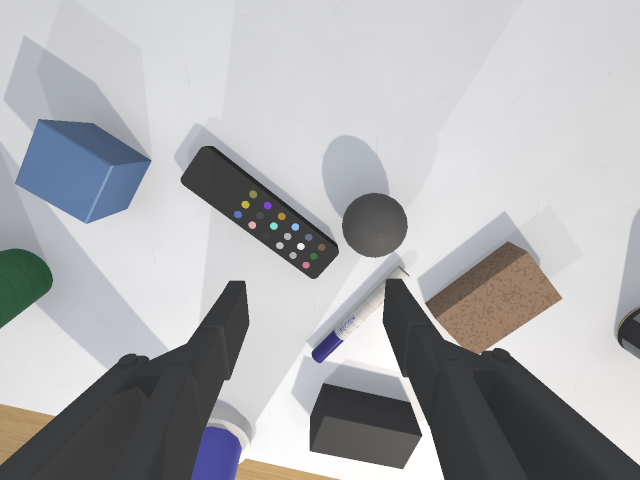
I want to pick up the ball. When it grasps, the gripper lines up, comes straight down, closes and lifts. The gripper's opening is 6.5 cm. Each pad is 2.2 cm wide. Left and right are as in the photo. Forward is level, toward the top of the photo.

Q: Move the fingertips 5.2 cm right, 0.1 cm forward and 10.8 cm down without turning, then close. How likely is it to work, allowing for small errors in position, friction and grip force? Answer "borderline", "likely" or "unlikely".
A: unlikely

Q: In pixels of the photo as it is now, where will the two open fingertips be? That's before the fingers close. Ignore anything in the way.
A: (338, 231) and (416, 230)

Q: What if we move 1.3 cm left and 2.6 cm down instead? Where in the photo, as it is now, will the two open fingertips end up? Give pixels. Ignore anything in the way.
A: (235, 277) and (351, 276)

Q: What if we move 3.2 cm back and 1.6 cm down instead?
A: (258, 337) and (373, 335)
